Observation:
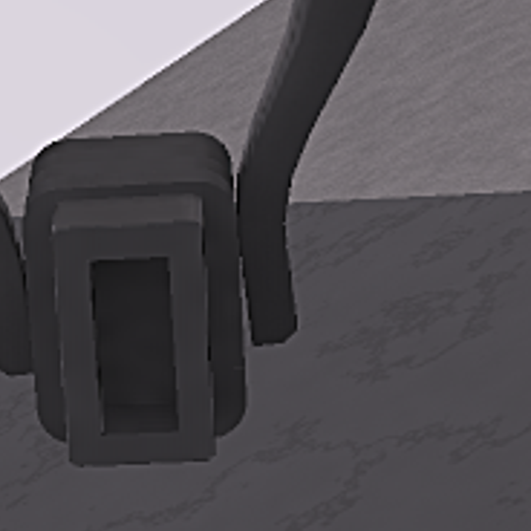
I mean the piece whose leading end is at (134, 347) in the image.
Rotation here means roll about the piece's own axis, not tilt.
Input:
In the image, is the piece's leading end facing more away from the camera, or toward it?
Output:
toward
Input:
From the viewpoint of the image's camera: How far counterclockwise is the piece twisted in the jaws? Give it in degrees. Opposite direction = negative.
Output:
-4.6
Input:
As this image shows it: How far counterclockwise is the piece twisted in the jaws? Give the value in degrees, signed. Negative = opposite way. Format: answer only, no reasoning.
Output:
-4.6
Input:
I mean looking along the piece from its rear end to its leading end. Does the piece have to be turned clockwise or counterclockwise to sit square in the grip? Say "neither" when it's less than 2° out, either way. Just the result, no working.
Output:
clockwise
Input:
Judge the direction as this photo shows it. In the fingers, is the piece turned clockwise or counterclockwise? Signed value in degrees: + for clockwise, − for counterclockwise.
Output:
+4.6
